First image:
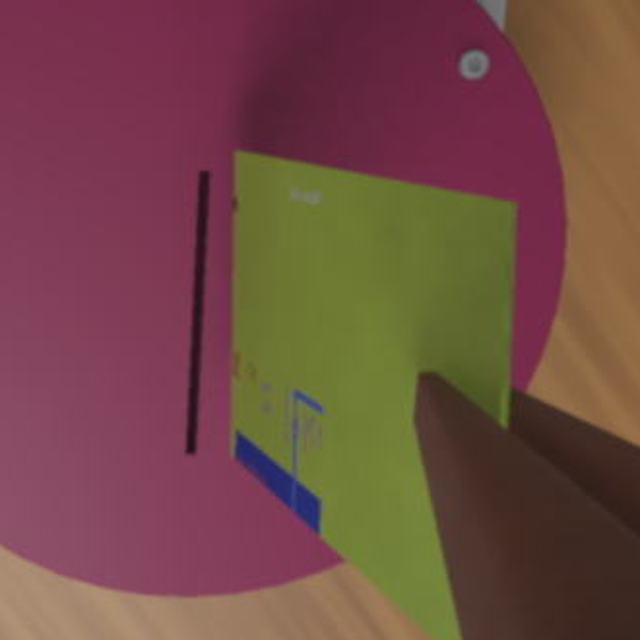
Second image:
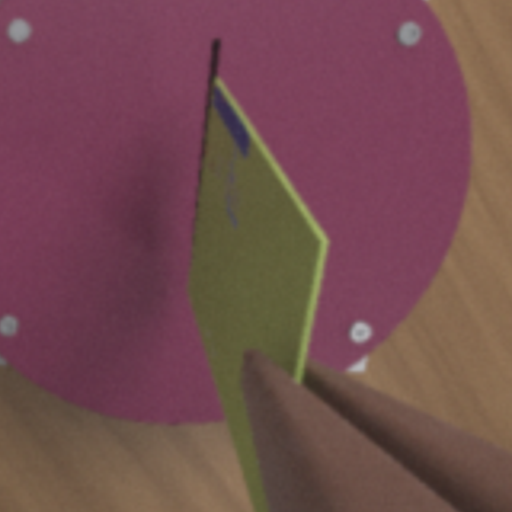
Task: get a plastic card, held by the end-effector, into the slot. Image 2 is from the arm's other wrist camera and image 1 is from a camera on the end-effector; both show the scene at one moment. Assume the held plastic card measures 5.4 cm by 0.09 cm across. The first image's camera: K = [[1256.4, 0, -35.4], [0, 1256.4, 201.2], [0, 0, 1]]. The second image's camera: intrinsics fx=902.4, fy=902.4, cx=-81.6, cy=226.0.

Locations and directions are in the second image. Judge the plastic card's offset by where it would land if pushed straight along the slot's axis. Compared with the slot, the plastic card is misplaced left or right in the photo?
Left

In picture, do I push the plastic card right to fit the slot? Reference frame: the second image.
Yes

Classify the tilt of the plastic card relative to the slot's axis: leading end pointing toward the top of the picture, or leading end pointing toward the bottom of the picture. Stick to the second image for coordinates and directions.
up

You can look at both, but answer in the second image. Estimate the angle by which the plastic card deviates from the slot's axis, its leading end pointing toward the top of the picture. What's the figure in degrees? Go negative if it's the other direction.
7

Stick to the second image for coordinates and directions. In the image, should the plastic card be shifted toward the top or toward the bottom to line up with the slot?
Toward the top

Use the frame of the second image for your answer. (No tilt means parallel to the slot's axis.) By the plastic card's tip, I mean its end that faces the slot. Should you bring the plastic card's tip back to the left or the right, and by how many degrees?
The left, 5°

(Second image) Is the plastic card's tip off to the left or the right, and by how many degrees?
The right, 5°

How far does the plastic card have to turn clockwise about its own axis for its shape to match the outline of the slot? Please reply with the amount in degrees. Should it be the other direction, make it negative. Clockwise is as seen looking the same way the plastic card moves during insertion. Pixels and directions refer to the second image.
0
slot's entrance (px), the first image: (197, 316)
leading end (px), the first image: (234, 304)
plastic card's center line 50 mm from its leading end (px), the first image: (358, 372)
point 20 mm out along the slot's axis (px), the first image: (222, 353)
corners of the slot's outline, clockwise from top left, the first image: (198, 172), (210, 172), (196, 452), (185, 452)
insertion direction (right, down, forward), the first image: [-0.03, -0.22, 0.97]
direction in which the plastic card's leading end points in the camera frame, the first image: [-0.12, -0.10, 0.99]
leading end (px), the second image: (201, 189)
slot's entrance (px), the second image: (205, 152)
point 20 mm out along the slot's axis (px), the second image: (229, 171)
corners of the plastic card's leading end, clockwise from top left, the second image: (213, 83), (217, 83), (191, 286), (187, 285)
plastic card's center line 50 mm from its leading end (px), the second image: (244, 290)
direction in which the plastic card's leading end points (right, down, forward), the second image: [0.12, -0.41, 0.90]
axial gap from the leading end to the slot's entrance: 12.6 mm
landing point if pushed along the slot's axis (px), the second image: (188, 176)
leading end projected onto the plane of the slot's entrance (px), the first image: (218, 283)

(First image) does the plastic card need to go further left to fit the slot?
yes
